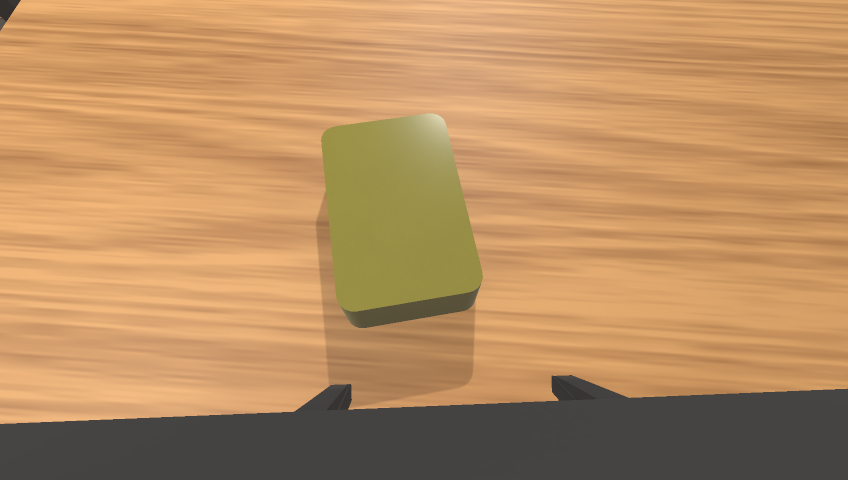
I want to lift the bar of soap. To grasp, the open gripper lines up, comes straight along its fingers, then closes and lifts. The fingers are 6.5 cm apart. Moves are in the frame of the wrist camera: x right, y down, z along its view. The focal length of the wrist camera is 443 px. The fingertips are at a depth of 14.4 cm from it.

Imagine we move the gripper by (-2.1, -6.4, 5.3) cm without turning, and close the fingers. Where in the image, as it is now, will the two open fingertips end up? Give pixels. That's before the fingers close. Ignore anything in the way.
(323, 207) and (469, 202)

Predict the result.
It's held firmly, and lifts cleanly.
